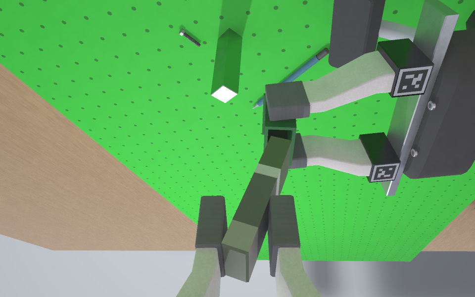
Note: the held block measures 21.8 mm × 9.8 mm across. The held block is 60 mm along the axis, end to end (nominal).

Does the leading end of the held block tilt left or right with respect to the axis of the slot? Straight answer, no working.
right

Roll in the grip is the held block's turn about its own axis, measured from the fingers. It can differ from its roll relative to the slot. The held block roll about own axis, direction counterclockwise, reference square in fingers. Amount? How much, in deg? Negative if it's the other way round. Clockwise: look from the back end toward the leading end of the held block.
0

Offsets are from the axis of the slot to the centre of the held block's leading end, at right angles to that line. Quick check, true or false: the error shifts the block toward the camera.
True

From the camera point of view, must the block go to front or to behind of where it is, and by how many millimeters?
To behind, 14 mm

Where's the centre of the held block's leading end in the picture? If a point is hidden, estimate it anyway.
[280, 154]

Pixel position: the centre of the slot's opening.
[278, 147]

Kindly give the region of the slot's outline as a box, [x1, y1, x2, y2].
[266, 129, 292, 163]

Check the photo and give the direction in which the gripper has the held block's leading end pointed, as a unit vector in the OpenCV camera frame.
[0.35, -0.64, 0.69]

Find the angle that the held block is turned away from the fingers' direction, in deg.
20 degrees

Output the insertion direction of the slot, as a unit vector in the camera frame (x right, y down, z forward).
[0.08, -0.68, 0.73]

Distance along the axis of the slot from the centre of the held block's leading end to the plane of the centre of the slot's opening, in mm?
20 mm

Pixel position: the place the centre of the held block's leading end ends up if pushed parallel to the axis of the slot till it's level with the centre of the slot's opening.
[279, 127]
